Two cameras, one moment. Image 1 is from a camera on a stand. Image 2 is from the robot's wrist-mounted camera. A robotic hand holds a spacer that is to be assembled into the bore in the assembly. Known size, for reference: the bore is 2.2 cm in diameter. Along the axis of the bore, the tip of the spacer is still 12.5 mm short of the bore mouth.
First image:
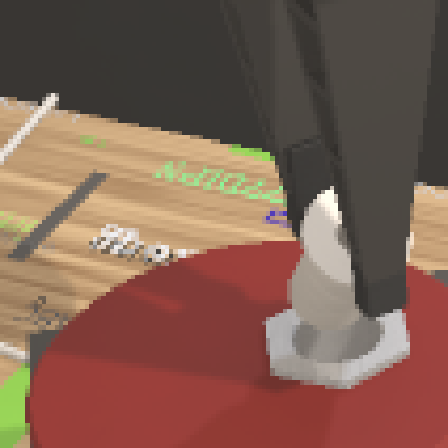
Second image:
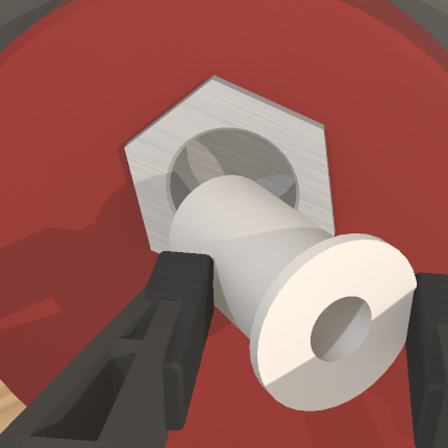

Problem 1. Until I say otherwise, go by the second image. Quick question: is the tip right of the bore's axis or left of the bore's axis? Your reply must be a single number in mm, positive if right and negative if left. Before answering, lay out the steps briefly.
Tip at (223, 232), bore at (232, 193)
Gap along the axis ≈ 12.5 mm
Pushed straight in, it lands at (233, 198)
Its miss has a component of 1.9 px right
Scale that way ≈ 5.85 px/mm
Offset = 1.9 / 5.85 = 0.3 mm
=> 0.3

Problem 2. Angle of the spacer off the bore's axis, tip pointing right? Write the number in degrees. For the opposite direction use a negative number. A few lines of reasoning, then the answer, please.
Tip at (223, 232)
30 mm back along its center line: (325, 316)
If it were straight, that would be at (194, 337)
The difference has a component of 120.9 px right
At about 7.48 px/mm, that's 120.9 / 7.48 = 16.2 mm
Its back end leans asin(16.2 / 30) = 33° that way, so its tip points left
=> -33

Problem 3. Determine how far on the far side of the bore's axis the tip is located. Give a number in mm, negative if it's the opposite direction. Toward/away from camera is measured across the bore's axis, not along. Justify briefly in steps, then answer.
The second image: tip at (223, 232), bore at (232, 193)
The first image: tip at (327, 294), bore at (336, 334)
Let g be the gap along the axis, d the offset away from the second image's camera, and s the offset to the right in the second image
s ≈ 0.3 mm
In the second image it looks 6.3 mm out along the axis: 0.43 g + 0.9 d = 6.3
In the first image it looks 9.8 mm out along the axis: 0.8 g - 0.08 d - 0.59 s = 9.8
Solving: g = 12.6 mm, d = 1.0 mm
=> 1.0

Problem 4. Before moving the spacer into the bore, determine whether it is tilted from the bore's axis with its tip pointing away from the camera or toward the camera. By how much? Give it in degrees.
away, 13°

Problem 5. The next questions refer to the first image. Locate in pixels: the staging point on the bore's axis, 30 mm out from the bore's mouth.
(323, 233)

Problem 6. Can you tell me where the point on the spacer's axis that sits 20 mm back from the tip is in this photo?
(344, 260)

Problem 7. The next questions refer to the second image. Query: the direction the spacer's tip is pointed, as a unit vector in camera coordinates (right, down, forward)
[-0.55, -0.50, 0.67]

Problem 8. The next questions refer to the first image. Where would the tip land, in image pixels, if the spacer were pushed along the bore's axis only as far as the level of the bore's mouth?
(332, 335)

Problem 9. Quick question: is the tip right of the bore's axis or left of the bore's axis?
left

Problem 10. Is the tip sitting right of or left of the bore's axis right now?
left

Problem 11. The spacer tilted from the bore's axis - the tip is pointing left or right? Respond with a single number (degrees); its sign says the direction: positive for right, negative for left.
-15

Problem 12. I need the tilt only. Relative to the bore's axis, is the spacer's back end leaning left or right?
right
